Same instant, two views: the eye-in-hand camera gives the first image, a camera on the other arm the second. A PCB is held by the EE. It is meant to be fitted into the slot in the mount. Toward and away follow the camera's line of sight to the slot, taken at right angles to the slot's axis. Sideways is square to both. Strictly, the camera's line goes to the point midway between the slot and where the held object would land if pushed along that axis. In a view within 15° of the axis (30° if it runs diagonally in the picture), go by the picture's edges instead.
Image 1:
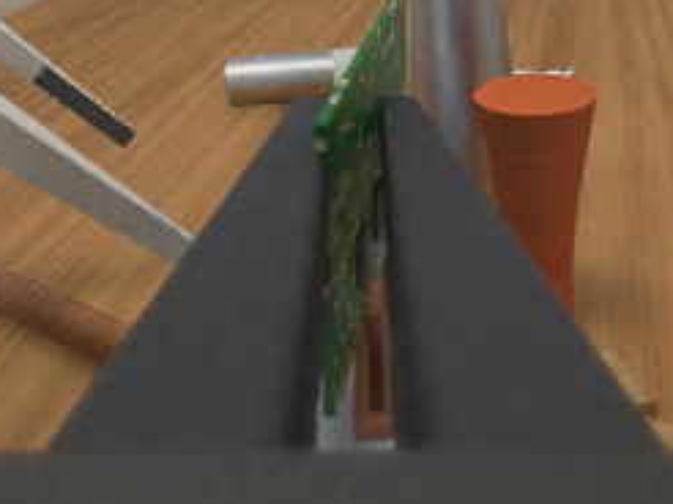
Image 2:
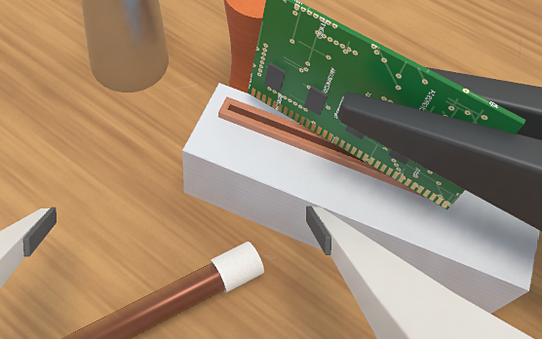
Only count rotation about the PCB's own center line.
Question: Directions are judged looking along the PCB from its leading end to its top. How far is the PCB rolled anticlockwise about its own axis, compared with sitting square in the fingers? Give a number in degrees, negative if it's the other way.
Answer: 11
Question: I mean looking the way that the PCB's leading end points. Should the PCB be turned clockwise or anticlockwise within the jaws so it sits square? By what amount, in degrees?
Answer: 11° anticlockwise
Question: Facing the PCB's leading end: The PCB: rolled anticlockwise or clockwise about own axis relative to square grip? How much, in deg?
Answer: 11° anticlockwise
